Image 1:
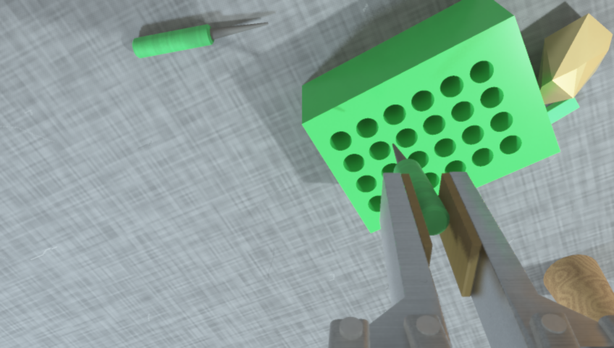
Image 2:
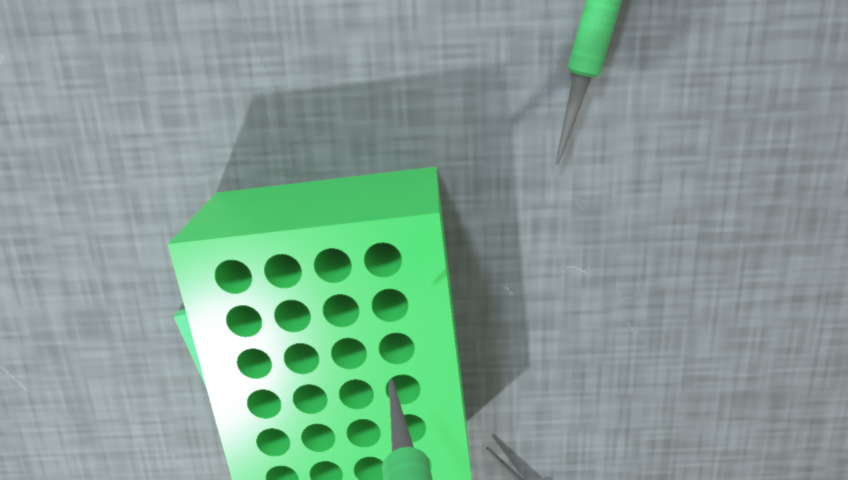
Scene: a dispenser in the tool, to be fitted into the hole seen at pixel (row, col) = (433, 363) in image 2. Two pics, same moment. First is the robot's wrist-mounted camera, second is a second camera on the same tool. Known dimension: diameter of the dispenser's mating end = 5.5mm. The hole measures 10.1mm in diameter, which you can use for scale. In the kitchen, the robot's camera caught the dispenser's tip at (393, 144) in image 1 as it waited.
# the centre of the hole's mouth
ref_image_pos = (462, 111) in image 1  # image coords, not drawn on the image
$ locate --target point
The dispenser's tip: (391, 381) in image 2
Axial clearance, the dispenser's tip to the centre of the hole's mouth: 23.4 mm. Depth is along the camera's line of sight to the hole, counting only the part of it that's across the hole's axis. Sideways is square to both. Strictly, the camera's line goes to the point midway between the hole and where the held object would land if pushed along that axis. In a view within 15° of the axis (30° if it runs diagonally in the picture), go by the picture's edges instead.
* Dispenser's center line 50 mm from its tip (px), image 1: (420, 197)
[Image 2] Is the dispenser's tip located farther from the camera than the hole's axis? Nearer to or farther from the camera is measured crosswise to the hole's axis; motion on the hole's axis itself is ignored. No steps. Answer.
No
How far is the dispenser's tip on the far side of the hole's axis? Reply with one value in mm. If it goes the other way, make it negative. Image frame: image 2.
-33.5
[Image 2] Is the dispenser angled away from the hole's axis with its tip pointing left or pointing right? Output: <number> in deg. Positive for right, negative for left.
-9
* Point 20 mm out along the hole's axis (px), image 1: (475, 132)
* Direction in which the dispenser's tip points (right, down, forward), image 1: [-0.02, -0.39, 0.92]
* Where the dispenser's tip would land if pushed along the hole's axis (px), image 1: (385, 119)
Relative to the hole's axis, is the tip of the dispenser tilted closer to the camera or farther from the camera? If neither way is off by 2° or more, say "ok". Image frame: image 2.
Closer
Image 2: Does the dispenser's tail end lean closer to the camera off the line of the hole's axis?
No
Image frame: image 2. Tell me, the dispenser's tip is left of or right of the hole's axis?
Right
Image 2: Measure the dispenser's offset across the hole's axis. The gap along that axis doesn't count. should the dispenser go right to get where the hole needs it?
no
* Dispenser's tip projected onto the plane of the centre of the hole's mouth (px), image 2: (394, 334)
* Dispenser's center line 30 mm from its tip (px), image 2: (406, 469)
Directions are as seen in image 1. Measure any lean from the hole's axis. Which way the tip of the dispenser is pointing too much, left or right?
It points too much to the left.
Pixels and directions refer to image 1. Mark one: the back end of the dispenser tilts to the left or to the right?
right
